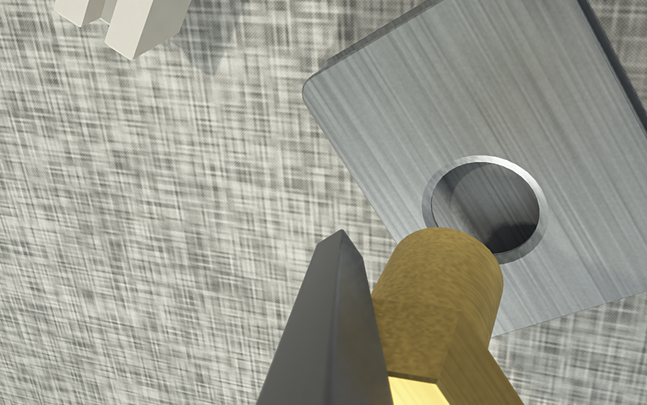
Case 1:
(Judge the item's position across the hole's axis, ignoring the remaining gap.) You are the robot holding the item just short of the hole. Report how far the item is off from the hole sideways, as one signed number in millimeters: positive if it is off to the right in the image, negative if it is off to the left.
-3 mm

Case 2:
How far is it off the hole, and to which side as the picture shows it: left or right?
3 mm to the left

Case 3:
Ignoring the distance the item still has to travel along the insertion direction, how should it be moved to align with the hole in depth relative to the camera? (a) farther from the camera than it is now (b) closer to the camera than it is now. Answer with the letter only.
a
